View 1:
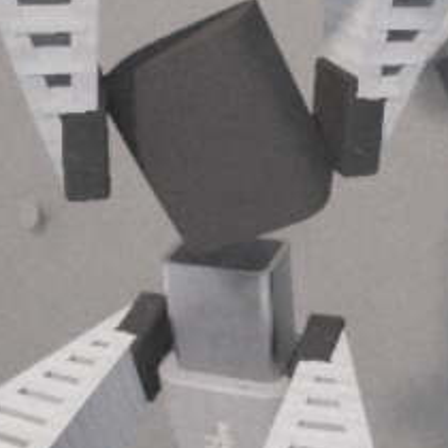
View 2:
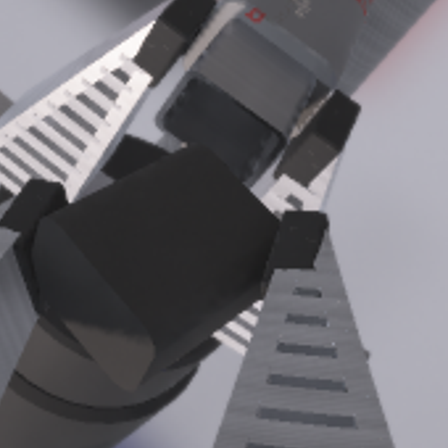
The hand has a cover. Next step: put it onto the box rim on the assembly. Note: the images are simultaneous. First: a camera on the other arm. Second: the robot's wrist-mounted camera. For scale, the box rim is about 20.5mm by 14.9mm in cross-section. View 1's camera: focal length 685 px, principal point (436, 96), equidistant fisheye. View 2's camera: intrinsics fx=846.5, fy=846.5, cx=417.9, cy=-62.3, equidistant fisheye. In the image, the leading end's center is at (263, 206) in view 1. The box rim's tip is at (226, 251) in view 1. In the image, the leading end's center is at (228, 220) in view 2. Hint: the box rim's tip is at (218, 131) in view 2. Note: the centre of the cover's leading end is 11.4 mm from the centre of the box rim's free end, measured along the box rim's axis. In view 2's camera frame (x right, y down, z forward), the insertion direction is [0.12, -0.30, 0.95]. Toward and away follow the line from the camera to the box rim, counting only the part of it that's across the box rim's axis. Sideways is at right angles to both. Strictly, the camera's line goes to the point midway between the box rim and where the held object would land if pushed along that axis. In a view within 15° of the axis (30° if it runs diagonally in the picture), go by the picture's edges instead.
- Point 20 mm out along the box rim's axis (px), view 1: (218, 142)
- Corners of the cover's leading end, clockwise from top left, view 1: (211, 200), (337, 154), (328, 213), (184, 262)
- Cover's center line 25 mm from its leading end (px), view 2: (112, 292)
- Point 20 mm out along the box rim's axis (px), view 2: (176, 198)
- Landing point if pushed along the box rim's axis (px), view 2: (248, 182)
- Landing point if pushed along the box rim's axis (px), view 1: (267, 269)

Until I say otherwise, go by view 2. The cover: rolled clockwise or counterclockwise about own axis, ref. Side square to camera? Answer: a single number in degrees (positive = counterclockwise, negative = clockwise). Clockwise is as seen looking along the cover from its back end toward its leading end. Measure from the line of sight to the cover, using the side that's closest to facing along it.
17

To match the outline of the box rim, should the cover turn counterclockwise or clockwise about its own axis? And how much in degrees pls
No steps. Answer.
Clockwise, 6°

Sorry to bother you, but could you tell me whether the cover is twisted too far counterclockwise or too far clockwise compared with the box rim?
Counterclockwise

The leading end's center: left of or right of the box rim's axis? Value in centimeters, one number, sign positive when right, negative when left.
0.86

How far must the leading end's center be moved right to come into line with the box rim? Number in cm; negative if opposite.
-0.86

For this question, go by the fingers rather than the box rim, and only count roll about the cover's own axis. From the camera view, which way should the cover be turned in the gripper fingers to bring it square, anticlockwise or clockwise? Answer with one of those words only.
anticlockwise

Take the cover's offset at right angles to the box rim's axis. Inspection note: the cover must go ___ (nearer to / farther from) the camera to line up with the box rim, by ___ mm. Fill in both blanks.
Nearer to, 6.2 mm

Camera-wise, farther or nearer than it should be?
Farther

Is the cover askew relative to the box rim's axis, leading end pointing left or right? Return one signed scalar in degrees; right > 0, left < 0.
23

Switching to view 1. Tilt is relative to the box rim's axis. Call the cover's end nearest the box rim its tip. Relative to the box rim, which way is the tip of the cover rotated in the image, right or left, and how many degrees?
Right, 24 degrees

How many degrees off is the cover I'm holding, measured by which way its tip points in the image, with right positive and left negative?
24°

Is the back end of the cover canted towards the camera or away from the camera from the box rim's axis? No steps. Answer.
Towards

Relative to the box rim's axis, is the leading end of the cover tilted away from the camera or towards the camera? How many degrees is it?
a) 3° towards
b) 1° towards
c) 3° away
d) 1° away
c
